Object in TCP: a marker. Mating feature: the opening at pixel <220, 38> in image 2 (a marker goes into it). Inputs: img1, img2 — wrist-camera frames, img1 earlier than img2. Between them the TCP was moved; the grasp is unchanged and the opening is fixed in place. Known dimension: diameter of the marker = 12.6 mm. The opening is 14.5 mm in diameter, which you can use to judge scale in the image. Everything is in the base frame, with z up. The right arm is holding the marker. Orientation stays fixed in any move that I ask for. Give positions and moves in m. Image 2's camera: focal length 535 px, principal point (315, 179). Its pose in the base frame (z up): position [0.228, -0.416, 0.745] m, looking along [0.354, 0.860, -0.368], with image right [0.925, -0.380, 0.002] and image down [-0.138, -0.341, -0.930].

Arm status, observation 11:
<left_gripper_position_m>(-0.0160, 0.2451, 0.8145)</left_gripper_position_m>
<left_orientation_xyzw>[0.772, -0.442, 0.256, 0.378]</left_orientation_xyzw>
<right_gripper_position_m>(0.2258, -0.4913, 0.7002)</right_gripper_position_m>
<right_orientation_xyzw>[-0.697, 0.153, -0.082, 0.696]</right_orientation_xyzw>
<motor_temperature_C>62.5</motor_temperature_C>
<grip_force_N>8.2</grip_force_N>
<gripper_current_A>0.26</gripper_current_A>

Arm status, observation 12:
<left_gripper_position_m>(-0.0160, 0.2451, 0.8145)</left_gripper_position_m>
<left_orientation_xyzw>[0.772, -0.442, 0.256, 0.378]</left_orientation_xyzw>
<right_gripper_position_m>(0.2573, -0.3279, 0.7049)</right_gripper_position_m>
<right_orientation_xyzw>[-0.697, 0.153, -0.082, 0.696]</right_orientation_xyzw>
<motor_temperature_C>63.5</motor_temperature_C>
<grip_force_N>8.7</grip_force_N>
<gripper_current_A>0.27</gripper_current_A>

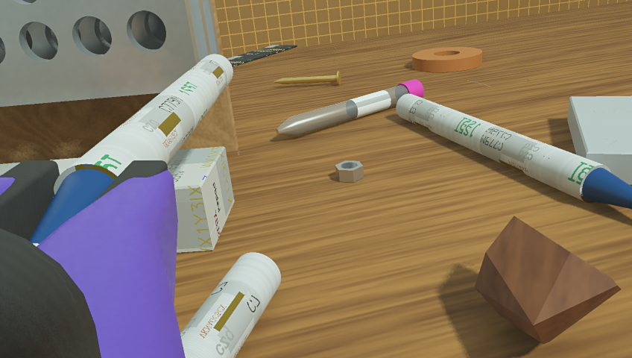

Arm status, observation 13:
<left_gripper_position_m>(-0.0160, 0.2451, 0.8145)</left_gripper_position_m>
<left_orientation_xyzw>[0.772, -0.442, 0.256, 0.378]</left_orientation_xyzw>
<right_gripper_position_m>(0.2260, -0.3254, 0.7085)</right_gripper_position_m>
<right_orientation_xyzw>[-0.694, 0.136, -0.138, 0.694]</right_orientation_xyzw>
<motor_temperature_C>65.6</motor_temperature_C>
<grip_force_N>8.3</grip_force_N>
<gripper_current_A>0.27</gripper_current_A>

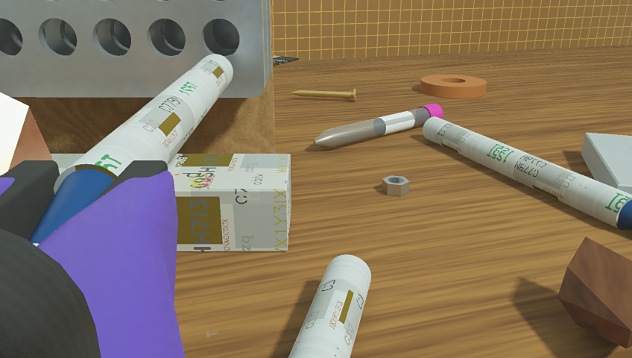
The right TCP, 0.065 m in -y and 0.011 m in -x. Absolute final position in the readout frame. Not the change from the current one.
(0.2150, -0.3904, 0.7085)

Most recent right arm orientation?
[-0.694, 0.136, -0.138, 0.694]
